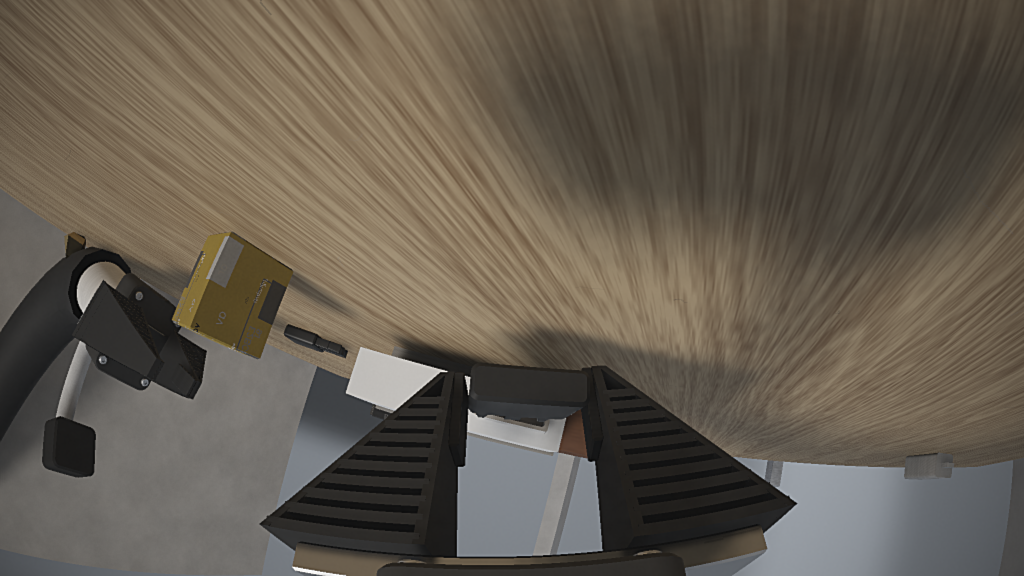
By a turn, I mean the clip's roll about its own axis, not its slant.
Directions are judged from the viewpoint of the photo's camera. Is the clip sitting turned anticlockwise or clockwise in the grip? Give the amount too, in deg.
clockwise, 5°
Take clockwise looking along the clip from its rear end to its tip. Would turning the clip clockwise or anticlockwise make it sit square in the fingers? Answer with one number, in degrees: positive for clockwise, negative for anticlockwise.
-5
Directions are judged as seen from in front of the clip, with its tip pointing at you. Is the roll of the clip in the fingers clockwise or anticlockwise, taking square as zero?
anticlockwise
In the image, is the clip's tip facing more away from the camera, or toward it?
away
